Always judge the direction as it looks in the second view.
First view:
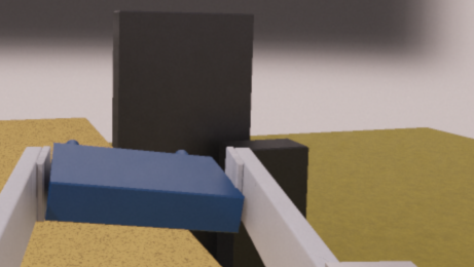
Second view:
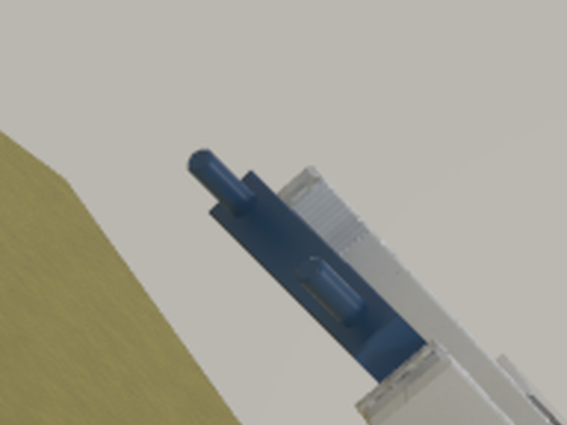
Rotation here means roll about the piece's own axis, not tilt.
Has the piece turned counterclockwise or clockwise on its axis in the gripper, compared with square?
Counterclockwise
